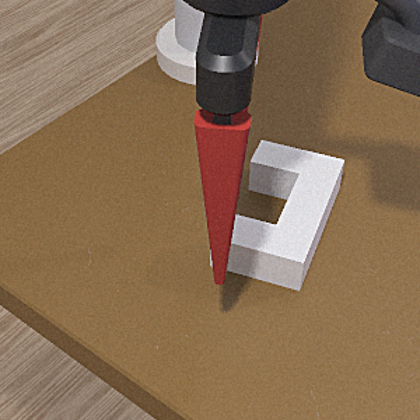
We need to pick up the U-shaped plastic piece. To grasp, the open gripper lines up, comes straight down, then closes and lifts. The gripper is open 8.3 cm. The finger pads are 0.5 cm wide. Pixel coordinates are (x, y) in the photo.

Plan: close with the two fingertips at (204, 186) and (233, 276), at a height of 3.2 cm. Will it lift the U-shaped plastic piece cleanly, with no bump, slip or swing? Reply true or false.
false
